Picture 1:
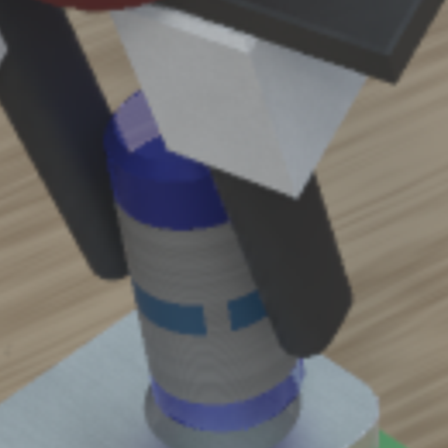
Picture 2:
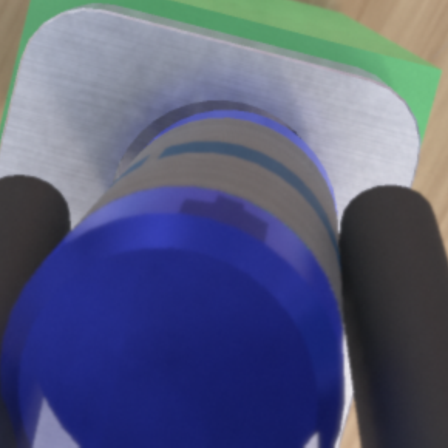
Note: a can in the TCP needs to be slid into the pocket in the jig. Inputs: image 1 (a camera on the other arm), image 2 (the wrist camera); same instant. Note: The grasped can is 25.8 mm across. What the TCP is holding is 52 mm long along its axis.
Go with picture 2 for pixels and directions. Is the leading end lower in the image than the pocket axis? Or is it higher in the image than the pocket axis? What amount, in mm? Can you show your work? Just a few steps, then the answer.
Leading end at [229, 213], pocket at [218, 208]
Gap along the axis ≈ 4.0 mm
Pushed straight in, it lands at [229, 205]
Its miss has a component of 3.1 px up in the image
Scale that way ≈ 7.9 px/mm
Offset = 3.1 / 7.9 = 0.4 mm
=> higher, 0.4 mm

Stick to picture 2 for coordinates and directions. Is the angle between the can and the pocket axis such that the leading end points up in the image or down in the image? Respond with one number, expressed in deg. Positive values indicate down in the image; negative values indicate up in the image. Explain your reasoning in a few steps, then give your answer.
Leading end at [229, 213]
50 mm back along its center line: [170, 381]
If it were straight, that would be at [234, 382]
The difference has a component of 0.9 px down in the image
At about 13.1 px/mm, that's 0.9 / 13.1 = 0.1 mm
Its back end leans asin(0.1 / 50) = 0° that way
=> 0

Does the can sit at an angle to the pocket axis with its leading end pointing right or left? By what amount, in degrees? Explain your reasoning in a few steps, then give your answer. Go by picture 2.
Leading end at [229, 213]
50 mm back along its center line: [170, 381]
If it were straight, that would be at [234, 382]
The difference has a component of 63.8 px left
At about 13.49 px/mm, that's 63.8 / 13.49 = 4.7 mm
Its back end leans asin(4.7 / 50) = 5° that way, so its leading end points right
=> right, 5 deg

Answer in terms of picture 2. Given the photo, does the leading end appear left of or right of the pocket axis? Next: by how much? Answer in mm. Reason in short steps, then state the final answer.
Leading end at [229, 213], pocket at [218, 208]
Gap along the axis ≈ 4.0 mm
Pushed straight in, it lands at [229, 205]
Its miss has a component of 11.1 px right
Scale that way ≈ 8.04 px/mm
Offset = 11.1 / 8.04 = 1.4 mm
=> right, 1.4 mm

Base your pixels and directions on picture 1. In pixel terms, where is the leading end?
[229, 387]

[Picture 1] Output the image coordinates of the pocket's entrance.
[222, 403]

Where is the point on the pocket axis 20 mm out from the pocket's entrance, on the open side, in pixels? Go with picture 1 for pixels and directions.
[217, 313]

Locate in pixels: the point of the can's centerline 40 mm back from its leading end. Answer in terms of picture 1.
[198, 187]

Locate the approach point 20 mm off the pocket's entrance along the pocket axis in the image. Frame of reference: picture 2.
[217, 254]

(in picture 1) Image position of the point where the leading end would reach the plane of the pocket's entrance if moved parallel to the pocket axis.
[230, 404]
